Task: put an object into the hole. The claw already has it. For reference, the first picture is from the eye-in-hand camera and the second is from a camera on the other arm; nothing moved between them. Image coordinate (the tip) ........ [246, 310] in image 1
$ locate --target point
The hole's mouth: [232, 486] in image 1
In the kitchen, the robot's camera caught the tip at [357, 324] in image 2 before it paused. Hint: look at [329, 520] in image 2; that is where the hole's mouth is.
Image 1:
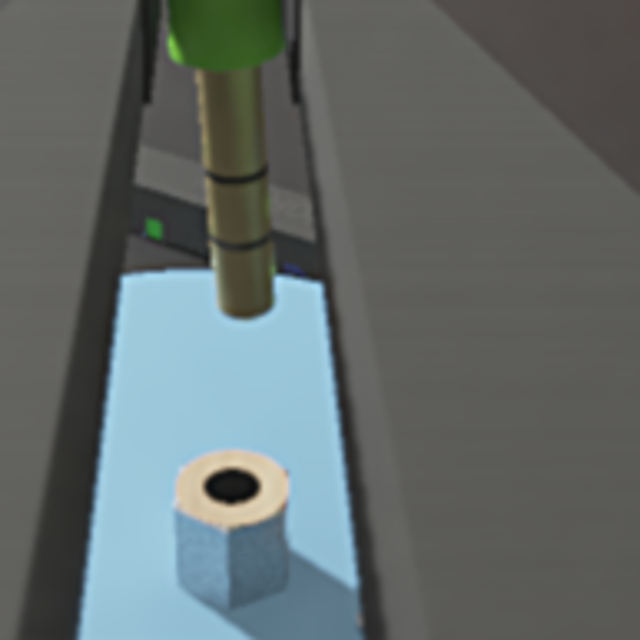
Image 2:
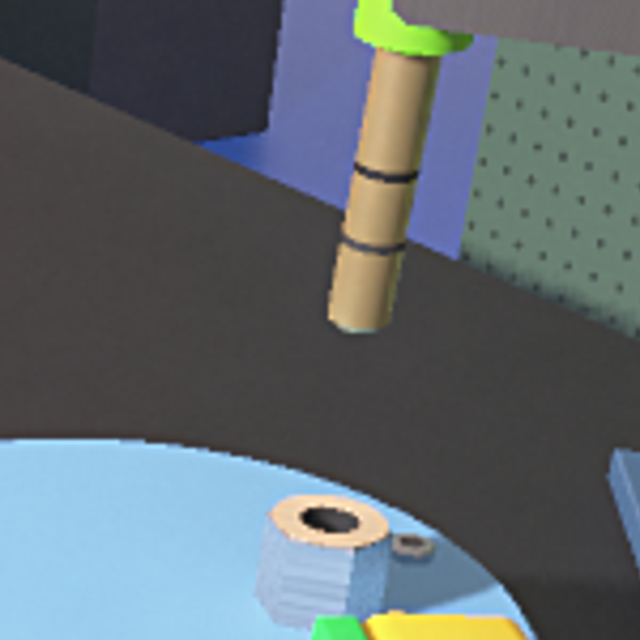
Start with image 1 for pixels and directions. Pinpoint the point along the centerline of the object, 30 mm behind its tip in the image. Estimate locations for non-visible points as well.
[227, 47]

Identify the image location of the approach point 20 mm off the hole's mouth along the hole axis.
[228, 326]

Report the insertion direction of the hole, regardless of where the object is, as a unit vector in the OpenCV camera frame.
[0.02, 0.95, 0.32]

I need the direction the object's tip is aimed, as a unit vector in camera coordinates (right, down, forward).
[0.07, 0.93, 0.35]

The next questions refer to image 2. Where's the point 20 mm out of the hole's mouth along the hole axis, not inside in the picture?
[357, 346]

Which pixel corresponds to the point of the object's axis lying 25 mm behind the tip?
[402, 87]

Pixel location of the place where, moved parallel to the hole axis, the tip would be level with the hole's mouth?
[327, 511]

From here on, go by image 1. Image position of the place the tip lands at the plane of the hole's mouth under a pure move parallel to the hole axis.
[250, 483]

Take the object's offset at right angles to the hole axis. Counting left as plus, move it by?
2 mm

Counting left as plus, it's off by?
-2 mm

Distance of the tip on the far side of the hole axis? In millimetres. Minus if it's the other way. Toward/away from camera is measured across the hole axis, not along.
0

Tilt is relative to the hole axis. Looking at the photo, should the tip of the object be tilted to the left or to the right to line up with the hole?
To the left.

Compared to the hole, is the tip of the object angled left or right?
Right.
